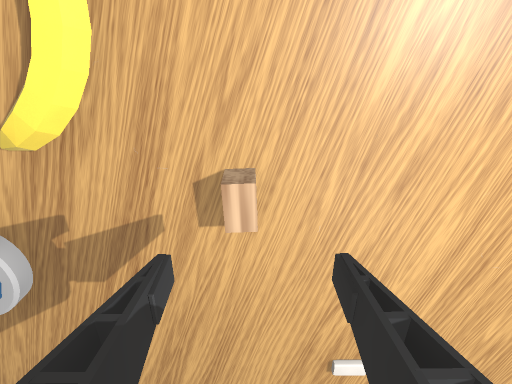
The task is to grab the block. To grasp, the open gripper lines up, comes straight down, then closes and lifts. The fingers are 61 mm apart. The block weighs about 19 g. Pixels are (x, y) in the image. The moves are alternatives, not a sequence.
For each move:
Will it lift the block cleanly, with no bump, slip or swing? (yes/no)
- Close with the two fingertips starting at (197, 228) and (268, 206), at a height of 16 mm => yes
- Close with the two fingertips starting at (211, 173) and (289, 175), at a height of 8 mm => yes
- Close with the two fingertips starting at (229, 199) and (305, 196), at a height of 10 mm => no
